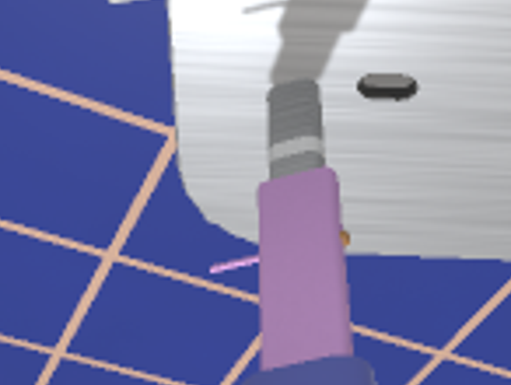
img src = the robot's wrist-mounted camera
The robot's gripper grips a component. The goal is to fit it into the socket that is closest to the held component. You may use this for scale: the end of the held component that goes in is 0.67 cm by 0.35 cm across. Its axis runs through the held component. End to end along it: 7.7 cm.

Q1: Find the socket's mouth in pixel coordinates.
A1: [387, 87]
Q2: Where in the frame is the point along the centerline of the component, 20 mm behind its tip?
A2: [299, 210]
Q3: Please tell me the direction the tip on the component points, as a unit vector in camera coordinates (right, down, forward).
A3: [-0.05, -0.73, 0.69]
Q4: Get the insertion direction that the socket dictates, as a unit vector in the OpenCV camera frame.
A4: [0.01, -0.74, 0.67]
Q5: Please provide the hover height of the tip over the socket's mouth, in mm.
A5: 1.8
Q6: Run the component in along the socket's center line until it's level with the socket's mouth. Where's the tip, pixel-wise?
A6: [293, 81]
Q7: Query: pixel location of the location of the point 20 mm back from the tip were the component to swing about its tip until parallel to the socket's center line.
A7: [287, 212]
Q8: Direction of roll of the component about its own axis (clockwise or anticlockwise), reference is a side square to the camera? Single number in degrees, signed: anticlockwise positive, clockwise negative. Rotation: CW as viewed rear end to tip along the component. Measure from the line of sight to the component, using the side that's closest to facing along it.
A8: 16
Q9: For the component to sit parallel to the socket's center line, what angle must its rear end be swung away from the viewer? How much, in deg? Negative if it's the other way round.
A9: 1
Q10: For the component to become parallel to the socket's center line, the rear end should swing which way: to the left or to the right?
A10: left
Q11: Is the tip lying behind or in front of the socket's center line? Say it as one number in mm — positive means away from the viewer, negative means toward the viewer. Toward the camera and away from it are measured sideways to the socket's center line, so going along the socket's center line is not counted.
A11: -0.8
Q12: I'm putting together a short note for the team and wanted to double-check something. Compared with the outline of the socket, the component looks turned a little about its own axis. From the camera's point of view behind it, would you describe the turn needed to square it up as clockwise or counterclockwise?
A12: Clockwise
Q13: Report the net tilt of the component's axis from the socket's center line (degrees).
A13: 4
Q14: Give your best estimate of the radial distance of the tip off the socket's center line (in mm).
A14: 11.7
